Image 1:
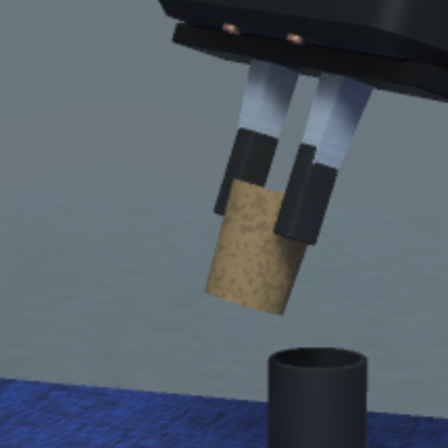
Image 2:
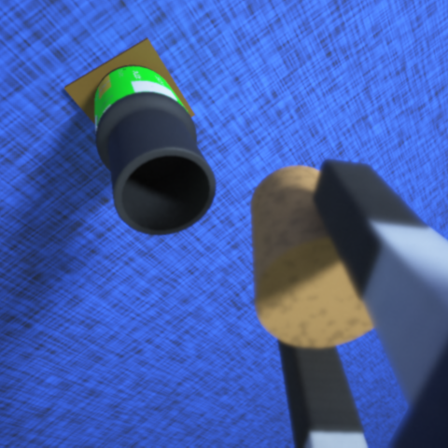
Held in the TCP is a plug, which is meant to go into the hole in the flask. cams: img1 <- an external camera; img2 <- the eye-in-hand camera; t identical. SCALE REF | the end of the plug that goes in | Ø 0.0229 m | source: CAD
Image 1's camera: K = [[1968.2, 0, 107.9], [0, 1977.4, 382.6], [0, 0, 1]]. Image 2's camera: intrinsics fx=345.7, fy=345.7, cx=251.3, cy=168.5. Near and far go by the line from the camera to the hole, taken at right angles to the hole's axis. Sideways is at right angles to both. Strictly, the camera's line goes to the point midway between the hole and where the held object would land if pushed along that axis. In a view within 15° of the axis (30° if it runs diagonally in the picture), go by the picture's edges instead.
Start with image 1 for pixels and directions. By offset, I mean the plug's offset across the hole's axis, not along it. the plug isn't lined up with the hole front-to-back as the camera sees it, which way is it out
forward, toward the camera
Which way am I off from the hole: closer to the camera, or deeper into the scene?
Closer to the camera.
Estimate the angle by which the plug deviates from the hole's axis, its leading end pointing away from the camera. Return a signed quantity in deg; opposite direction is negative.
-8
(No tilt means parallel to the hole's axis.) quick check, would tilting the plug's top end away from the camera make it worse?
yes
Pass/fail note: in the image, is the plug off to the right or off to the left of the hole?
Off to the left
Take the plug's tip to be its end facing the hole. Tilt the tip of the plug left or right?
Right
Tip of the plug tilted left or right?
Left
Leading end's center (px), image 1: (243, 303)
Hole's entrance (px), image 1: (317, 357)
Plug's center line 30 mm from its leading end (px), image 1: (277, 193)
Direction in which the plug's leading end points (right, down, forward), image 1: [-0.29, 0.95, 0.12]
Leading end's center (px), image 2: (293, 205)
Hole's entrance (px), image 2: (167, 194)
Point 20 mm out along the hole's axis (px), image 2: (184, 240)
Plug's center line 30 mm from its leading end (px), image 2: (325, 295)
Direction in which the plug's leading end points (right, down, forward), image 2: [-0.07, -0.41, 0.91]
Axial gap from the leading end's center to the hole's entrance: 19.1 mm
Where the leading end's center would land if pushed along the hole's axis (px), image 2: (262, 170)
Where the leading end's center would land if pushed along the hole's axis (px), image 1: (243, 373)
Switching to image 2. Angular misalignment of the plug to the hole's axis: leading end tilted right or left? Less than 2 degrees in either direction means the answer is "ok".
Right
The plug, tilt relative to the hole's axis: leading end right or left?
Right
